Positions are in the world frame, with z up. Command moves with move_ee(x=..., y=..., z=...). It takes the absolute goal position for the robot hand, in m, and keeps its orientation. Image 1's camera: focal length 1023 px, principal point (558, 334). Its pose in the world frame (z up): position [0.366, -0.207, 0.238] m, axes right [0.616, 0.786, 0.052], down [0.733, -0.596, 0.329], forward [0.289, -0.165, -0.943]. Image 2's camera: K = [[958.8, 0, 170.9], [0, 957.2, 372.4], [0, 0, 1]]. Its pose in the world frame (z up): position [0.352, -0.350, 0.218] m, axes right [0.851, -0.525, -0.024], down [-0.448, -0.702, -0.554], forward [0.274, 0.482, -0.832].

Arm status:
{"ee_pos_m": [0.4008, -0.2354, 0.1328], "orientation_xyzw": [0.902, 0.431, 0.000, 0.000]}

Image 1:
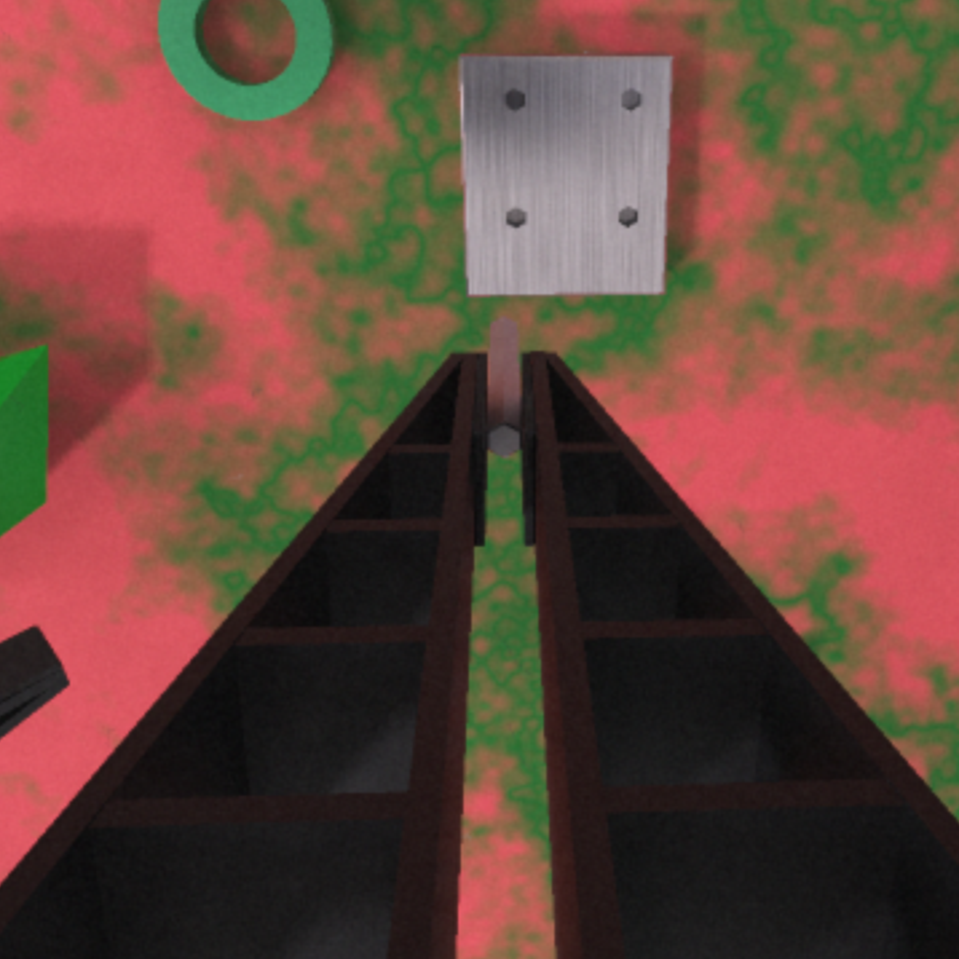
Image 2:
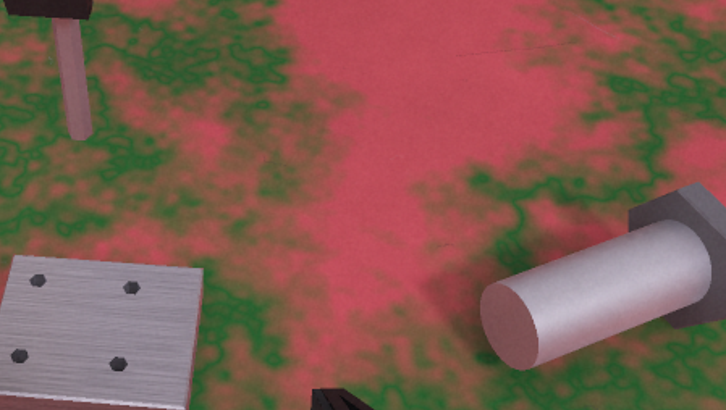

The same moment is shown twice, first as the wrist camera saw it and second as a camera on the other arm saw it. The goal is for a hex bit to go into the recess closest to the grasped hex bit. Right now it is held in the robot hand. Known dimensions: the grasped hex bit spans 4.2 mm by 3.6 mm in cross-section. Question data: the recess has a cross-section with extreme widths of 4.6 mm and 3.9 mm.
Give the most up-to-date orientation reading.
[0.902, 0.431, 0.000, 0.000]
